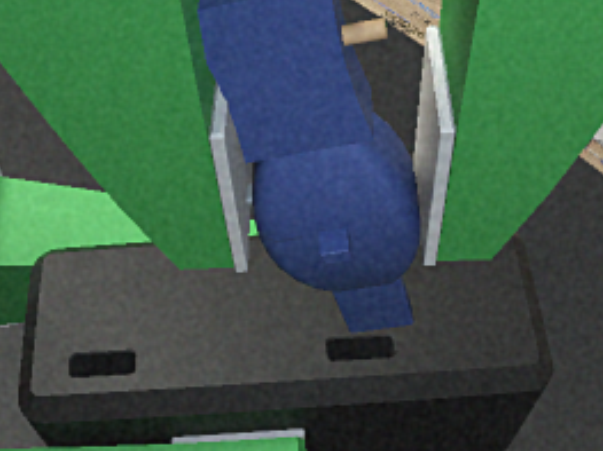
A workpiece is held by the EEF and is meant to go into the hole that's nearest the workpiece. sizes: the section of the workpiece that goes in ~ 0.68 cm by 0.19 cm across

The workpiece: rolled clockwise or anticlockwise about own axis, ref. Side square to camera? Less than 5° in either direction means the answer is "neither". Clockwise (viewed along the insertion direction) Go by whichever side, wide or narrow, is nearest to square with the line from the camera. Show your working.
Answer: Across its tip, its midline runs from [349, 326] to [413, 317]
Square to the camera, that would run from [351, 333] to [412, 310]
So it's rolled about 14° clockwise
Final answer: clockwise
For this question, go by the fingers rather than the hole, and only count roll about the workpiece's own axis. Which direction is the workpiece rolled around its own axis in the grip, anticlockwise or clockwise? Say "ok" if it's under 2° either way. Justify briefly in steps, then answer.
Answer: Across its tip, its midline runs from [349, 326] to [413, 317]
Square in the fingers, that would run from [349, 326] to [413, 317]
So it's rolled about 0°
Final answer: ok
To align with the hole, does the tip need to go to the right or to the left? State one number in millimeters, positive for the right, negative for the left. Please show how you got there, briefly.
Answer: Tip at [381, 321], hole at [361, 347]
Gap along the axis ≈ 9.1 mm
Pushed straight in, it lands at [374, 360]
Its miss has a component of 15.3 px to the right
Scale that way ≈ 8.7 px/mm
Offset = 15.3 / 8.7 = 1.8 mm
Final answer: -1.8
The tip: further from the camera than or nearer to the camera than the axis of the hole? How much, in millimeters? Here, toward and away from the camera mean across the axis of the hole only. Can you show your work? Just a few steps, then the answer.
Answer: Tip at [381, 321], hole at [361, 347]
Gap along the axis ≈ 9.1 mm
Pushed straight in, it lands at [374, 360]
Its miss has a component of 10.8 px nearer to the camera
Scale that way ≈ 7.71 px/mm
Offset = 10.8 / 7.71 = 1.4 mm
Final answer: nearer, 1.4 mm
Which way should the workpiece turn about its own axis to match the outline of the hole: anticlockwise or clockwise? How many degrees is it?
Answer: anticlockwise, 3°
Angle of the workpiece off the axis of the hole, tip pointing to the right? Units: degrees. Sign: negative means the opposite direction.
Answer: 15
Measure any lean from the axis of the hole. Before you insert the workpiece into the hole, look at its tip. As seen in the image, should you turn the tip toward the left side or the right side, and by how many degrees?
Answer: The left side, 15 degrees
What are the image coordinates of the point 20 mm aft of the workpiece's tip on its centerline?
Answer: [338, 205]
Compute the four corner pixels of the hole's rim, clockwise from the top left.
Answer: [326, 338], [393, 335], [396, 356], [328, 360]
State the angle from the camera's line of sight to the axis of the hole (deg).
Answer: 28°
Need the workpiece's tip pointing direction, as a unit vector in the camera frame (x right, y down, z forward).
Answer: [0.15, 0.47, 0.87]
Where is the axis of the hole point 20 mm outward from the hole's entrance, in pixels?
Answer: [374, 249]
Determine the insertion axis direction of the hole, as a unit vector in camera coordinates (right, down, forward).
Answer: [-0.12, 0.46, 0.88]
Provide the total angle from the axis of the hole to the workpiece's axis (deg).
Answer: 15°
